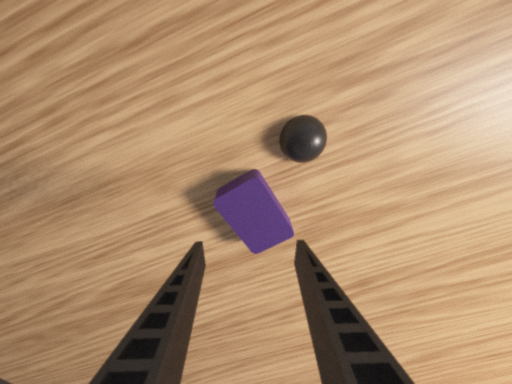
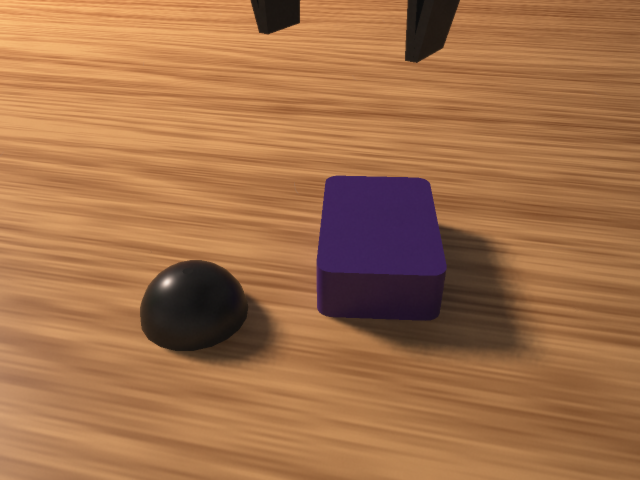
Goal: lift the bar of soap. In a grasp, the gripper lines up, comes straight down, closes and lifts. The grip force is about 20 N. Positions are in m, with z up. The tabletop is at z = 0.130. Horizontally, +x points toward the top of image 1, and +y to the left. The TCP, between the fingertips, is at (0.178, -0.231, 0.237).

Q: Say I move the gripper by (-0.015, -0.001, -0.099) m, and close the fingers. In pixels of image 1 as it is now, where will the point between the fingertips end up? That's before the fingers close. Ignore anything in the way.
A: (250, 191)

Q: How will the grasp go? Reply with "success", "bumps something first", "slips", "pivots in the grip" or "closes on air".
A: bumps something first

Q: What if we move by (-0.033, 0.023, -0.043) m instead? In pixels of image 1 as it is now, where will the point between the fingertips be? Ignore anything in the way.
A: (220, 246)

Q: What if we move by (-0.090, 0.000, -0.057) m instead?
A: (250, 282)

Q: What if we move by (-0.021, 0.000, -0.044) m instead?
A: (250, 232)
